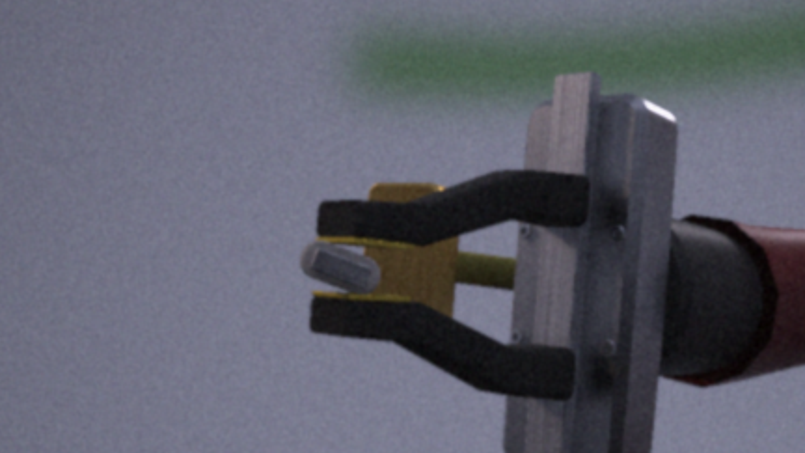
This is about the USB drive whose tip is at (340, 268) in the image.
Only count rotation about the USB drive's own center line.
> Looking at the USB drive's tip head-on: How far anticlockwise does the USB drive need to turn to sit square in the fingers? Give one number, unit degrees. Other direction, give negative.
17
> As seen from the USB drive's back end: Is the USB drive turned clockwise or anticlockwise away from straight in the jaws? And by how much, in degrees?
Anticlockwise, 17°
